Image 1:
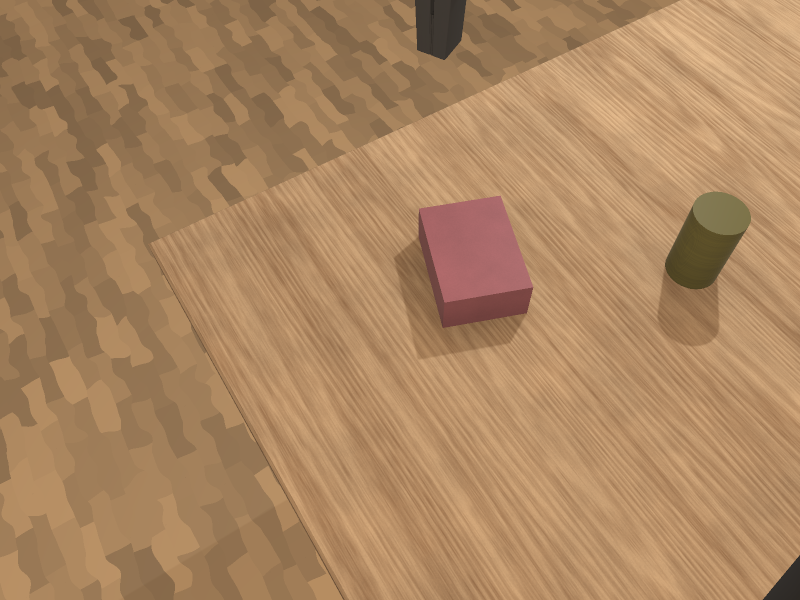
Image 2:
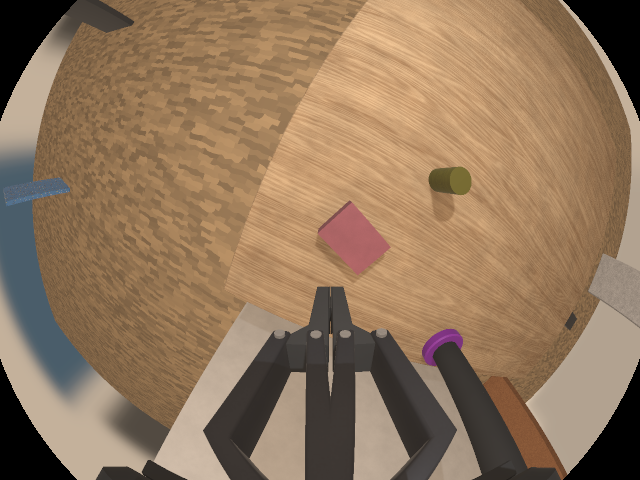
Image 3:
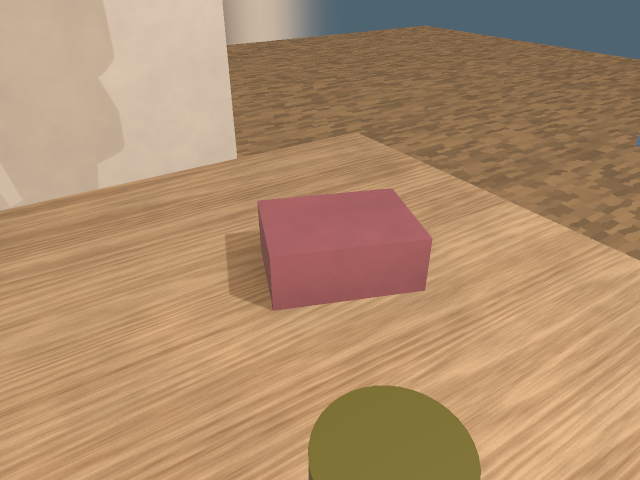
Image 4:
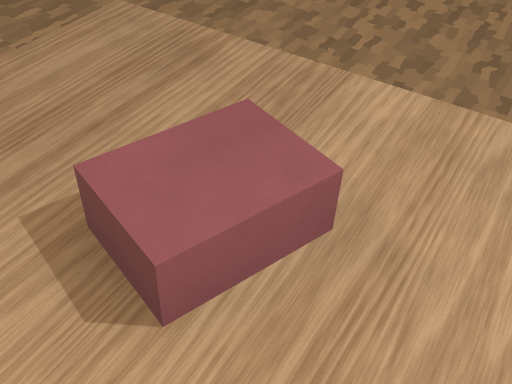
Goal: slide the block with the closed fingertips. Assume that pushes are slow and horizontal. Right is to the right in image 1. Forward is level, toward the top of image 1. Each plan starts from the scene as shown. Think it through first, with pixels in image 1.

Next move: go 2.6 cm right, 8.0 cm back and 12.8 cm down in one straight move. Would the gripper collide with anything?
Path of the gripper's tip: (439, 45) to (479, 310)
Height above the table: 17.7 cm to 4.9 cm
Nothing is in the way.
Answer: No

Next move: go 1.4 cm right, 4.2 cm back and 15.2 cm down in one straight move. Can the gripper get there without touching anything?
Path of the gripper's tip: (439, 45) to (455, 280)
Height above the table: 17.7 cm to 2.5 cm
After 15.2 cm, a finger hits the block at (462, 263).
Answer: No.

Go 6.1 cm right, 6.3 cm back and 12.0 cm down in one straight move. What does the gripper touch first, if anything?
Path of the gripper's tip: (439, 45) to (537, 278)
Height above the table: 17.7 cm to 5.7 cm
Nothing is in the way.
Answer: Nothing

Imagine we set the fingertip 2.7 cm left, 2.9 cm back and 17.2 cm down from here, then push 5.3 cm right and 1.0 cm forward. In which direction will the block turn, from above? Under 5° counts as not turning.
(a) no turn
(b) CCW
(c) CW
Center of mass: (472, 260)
Path: (393, 281) to (470, 269)
Looking along the push, its line passes 0.1 cm left of the center of mass.
That leaves almost no lever to turn it.
Answer: a

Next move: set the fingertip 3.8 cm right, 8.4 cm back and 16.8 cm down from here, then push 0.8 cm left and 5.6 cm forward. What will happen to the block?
Center of mass: (472, 260)
Path: (493, 349) to (475, 277)
Looking along the push, its line passes 0.1 cm right of the center of mass.
That leaves almost no lever to turn it.
Answer: It slides along with almost no turn.

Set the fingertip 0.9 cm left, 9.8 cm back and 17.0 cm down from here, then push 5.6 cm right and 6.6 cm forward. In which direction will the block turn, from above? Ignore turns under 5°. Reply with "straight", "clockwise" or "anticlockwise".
Center of mass: (472, 260)
Path: (421, 369) to (501, 283)
Looking along the push, its line passes 2.4 cm right of the center of mass.
Pushing on the right turns it counterclockwise.
Answer: anticlockwise
